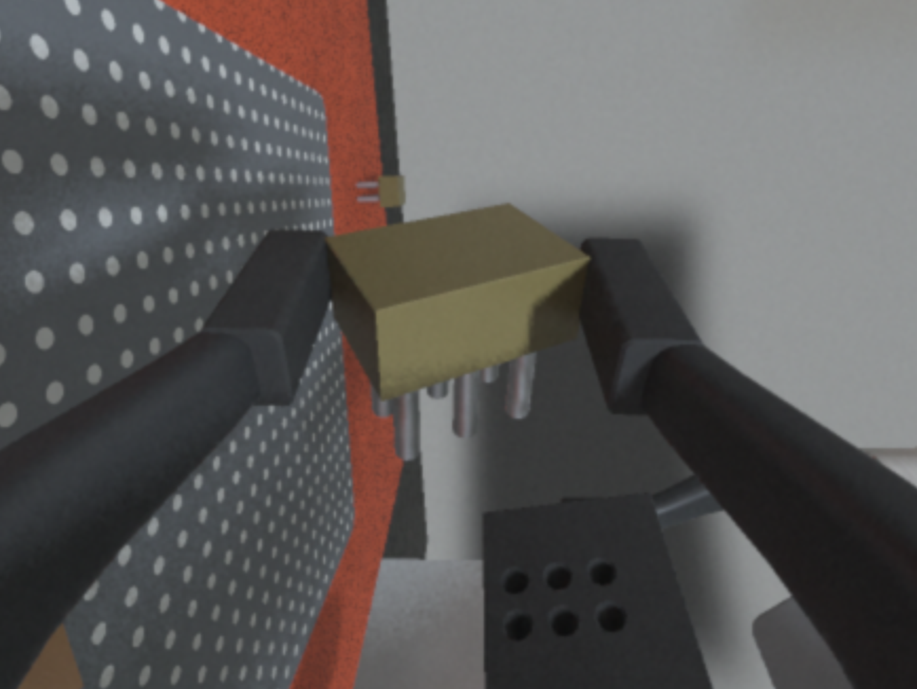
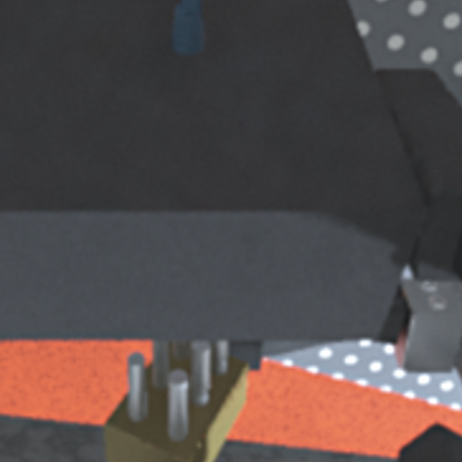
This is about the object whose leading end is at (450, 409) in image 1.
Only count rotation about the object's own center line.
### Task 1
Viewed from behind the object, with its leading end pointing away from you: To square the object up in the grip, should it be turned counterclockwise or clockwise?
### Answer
clockwise
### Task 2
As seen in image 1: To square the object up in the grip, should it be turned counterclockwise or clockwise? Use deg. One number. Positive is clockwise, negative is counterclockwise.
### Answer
+28
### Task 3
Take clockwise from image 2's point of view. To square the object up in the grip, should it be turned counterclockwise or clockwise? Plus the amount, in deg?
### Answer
counterclockwise, 28°
